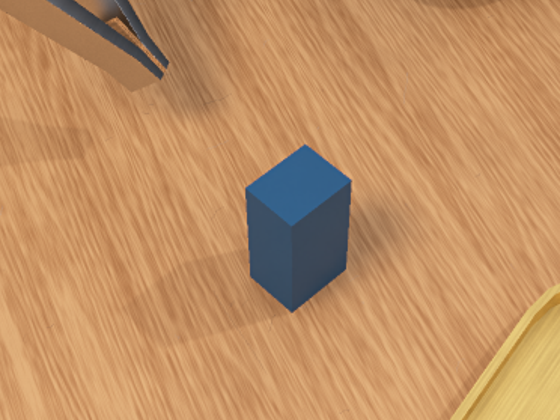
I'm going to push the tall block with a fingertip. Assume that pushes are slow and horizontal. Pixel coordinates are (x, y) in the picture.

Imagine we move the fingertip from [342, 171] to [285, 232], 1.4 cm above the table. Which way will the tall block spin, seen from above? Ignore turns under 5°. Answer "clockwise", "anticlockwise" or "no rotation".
anticlockwise
